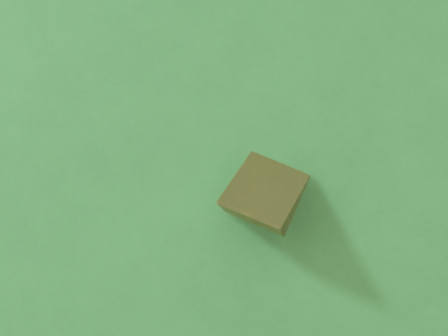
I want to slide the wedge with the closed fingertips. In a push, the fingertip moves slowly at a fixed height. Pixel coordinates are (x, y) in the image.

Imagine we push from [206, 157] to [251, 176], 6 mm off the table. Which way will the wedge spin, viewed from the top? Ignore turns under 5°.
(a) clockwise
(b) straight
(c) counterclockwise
a
